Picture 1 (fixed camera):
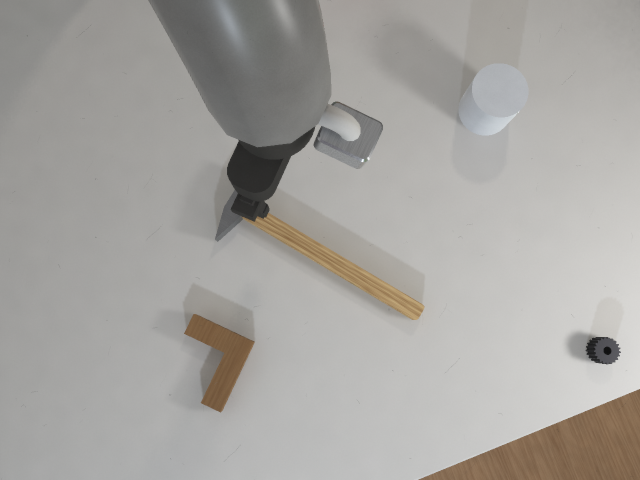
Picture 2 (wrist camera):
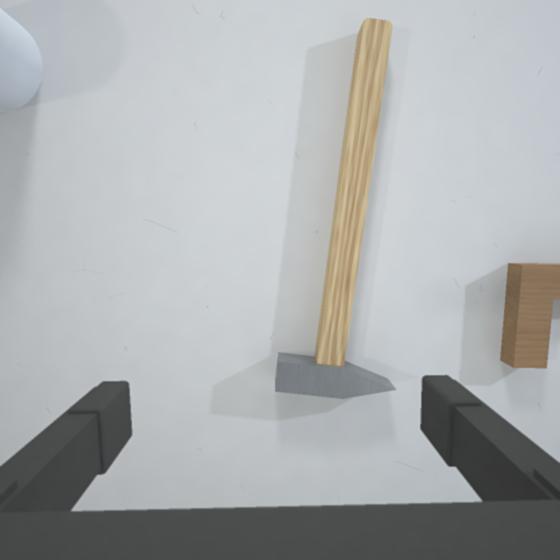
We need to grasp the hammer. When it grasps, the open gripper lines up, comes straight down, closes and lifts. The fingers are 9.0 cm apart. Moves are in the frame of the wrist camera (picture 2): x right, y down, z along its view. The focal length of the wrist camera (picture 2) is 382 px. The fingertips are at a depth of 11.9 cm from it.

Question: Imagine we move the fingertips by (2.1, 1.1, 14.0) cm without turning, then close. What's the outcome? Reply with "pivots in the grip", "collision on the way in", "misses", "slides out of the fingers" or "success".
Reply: success
